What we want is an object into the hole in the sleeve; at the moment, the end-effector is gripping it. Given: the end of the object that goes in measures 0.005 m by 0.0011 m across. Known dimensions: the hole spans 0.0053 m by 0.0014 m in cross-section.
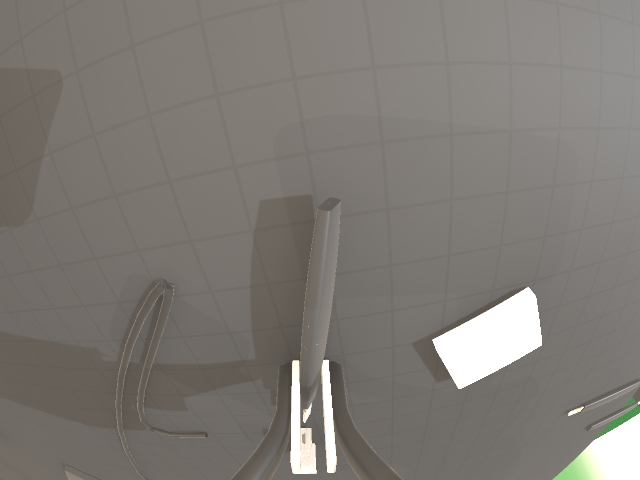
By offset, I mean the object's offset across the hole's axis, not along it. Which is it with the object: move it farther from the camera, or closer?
Move it farther from the camera, 1 mm.

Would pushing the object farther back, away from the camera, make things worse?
No

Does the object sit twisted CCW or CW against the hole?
It sits twisted 26° CW.

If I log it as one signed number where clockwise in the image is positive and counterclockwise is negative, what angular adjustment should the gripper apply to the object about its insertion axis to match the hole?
-26°

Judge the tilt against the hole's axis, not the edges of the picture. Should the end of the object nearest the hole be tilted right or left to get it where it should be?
right

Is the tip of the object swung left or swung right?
It's swung left.

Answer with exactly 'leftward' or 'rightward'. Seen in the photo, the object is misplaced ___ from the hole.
rightward

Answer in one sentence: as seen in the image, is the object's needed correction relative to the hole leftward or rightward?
Its needed correction is leftward.

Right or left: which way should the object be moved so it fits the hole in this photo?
left
